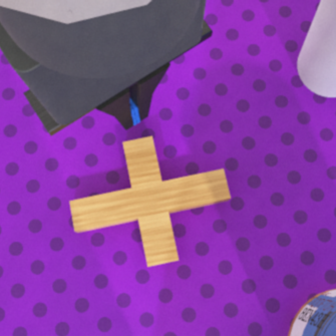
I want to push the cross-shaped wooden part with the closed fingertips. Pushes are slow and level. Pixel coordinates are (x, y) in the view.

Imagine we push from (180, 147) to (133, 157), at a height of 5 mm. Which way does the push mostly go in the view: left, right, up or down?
left

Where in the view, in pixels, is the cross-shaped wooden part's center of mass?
(150, 200)

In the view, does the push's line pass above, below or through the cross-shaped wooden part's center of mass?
Above it

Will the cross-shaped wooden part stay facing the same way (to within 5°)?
No
